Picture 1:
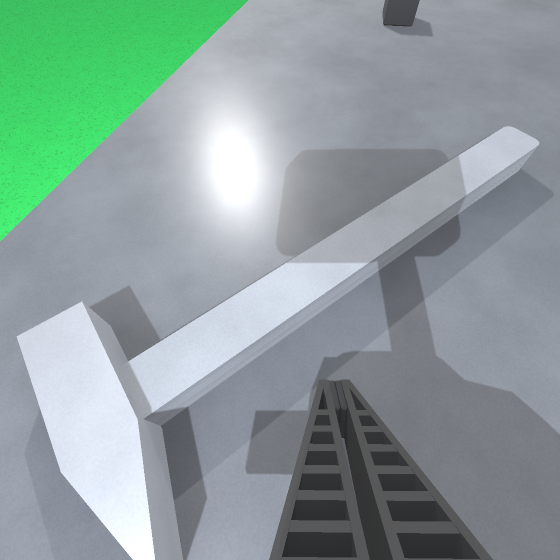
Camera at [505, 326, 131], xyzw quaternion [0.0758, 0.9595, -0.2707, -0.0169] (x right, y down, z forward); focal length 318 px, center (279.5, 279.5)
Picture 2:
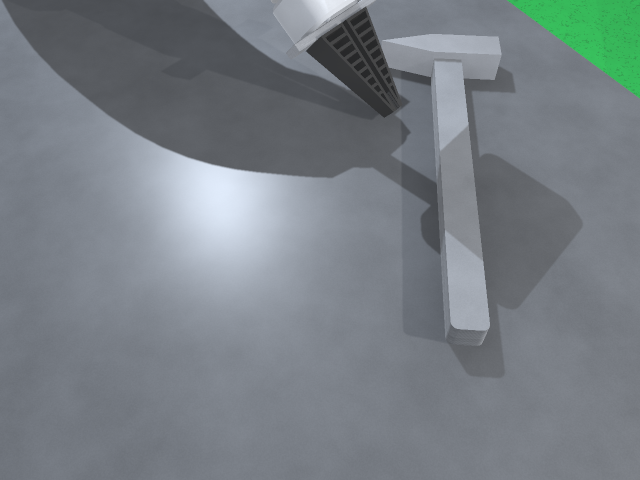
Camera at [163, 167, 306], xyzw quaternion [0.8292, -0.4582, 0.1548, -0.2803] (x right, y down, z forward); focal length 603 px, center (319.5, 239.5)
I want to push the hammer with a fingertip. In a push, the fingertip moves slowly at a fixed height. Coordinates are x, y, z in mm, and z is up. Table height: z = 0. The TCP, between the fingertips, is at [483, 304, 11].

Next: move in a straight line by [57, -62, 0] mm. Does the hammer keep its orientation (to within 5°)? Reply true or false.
false

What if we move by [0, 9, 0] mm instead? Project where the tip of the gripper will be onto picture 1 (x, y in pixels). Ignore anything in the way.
[339, 421]

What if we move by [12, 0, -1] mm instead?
[301, 399]
